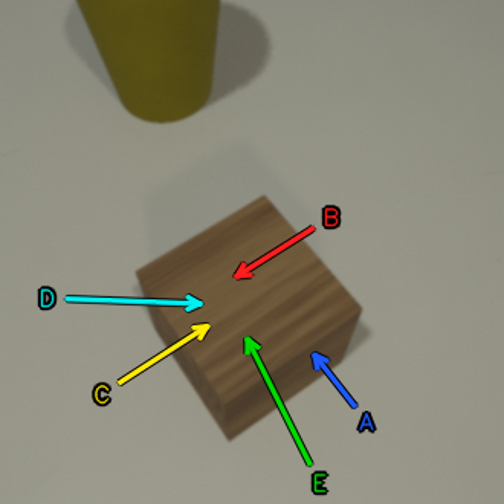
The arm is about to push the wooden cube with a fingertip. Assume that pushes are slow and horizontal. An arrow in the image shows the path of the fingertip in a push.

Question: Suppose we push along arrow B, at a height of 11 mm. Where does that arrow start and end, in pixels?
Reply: From (312, 228) to (236, 276)

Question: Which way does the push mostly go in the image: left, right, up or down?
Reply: left

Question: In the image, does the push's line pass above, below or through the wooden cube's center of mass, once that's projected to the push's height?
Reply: Above it

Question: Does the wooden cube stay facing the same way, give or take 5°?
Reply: No
